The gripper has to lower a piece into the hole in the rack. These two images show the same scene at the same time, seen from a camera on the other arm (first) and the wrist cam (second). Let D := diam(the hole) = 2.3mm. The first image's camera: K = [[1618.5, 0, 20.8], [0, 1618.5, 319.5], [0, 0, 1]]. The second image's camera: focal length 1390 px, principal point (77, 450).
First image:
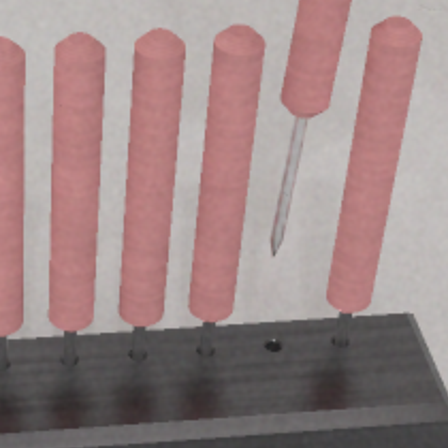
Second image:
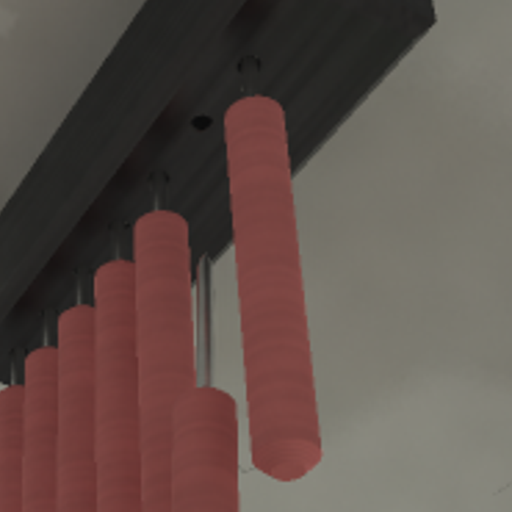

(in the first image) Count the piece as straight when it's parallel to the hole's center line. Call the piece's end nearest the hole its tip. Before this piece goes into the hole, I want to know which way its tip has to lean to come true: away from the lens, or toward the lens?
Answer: Away from the lens

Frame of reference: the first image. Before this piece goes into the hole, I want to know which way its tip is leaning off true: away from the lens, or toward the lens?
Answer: Toward the lens

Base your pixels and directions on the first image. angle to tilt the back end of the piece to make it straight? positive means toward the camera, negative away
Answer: +8°

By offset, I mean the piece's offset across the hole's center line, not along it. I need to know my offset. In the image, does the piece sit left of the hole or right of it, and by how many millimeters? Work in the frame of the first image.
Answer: Left of it, 1.9 mm

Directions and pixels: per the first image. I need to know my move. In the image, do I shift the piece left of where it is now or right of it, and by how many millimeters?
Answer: Right of it, 1.9 mm

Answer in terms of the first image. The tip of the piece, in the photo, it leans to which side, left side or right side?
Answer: left

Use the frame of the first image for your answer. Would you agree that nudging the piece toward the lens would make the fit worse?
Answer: Yes

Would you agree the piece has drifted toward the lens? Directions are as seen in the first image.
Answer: Yes

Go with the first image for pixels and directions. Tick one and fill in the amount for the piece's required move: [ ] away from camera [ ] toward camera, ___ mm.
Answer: Away from camera, 1.5 mm
